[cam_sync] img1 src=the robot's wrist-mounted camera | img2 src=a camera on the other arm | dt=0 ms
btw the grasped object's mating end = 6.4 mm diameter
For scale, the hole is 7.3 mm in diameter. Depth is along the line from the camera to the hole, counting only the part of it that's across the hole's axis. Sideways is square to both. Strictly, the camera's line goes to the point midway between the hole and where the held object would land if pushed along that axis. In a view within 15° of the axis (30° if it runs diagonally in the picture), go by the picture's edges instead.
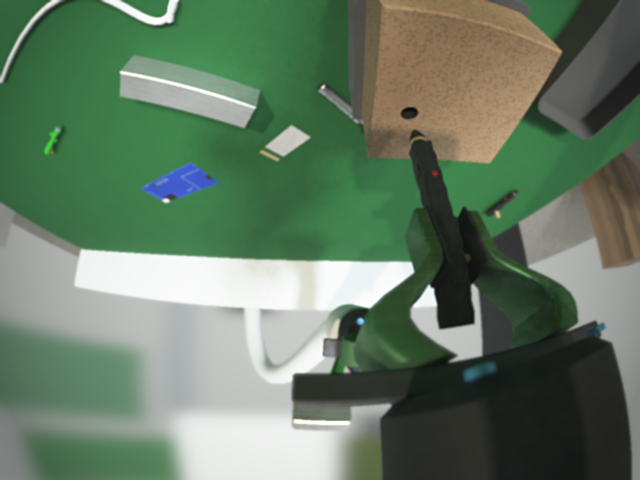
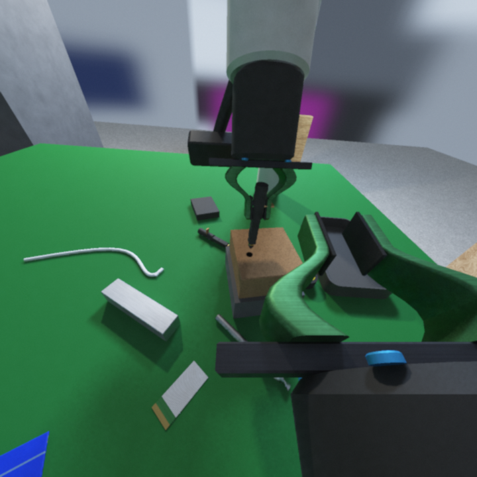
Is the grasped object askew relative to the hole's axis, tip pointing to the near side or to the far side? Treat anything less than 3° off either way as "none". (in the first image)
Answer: none
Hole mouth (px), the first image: (409, 113)
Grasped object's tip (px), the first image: (414, 131)
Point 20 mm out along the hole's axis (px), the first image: (419, 148)
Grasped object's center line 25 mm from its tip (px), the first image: (430, 182)
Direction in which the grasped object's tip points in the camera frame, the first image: [-0.03, -0.93, 0.37]
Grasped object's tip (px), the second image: (250, 247)
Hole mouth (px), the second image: (249, 254)
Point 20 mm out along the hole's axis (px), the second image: (251, 241)
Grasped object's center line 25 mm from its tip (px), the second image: (253, 229)
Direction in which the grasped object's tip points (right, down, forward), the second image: [-0.09, 0.77, 0.63]
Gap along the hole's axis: 10.9 mm
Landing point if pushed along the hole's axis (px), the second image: (249, 254)
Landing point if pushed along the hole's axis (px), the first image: (409, 113)
